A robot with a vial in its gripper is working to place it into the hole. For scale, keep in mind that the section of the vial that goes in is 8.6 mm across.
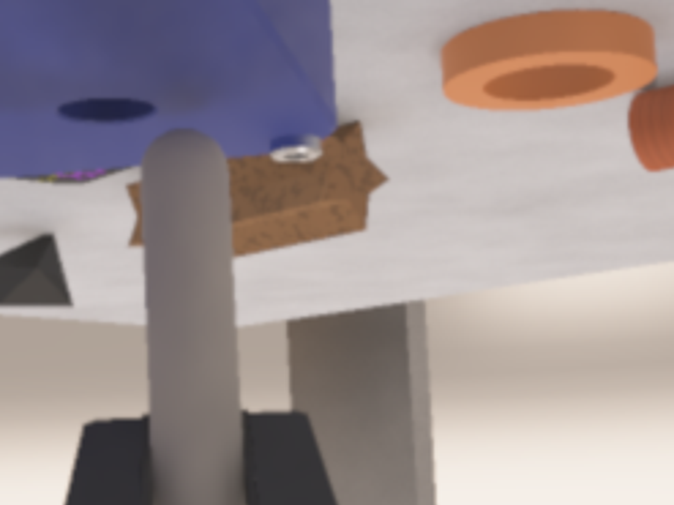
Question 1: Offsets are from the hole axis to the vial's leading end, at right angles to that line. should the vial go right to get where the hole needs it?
no
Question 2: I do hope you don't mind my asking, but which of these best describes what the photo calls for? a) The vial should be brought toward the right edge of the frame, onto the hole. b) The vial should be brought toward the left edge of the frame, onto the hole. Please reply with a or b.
b
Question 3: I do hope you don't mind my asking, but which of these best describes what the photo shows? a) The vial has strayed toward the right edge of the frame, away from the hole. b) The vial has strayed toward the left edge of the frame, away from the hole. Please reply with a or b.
a
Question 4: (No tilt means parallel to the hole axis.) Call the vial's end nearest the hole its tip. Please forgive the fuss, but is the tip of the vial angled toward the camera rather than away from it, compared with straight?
No
